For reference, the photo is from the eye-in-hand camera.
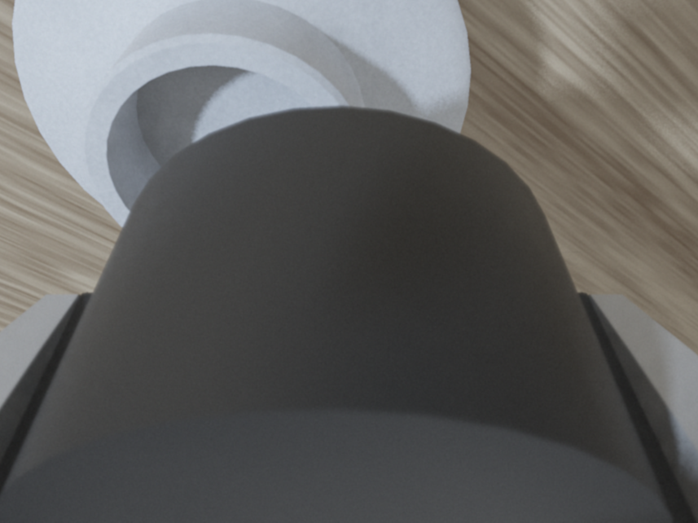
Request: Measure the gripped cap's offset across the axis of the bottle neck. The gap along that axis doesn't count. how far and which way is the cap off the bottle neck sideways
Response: 17.1 mm right
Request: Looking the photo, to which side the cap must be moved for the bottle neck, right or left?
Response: Left
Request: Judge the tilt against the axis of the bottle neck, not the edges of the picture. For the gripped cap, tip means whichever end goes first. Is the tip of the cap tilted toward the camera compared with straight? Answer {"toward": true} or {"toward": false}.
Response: {"toward": true}
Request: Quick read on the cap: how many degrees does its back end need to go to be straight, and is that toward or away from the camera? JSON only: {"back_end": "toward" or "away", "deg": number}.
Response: {"back_end": "toward", "deg": 3}
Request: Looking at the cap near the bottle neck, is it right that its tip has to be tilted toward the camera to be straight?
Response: No
